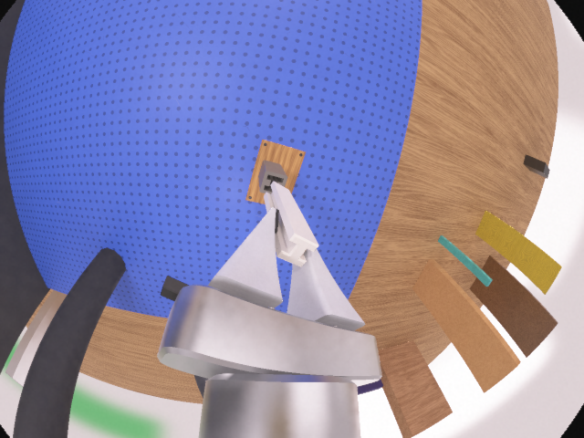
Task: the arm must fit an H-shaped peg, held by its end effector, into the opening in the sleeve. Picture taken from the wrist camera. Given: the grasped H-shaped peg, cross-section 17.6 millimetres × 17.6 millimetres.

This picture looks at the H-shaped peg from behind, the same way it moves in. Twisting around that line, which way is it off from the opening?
Clockwise.
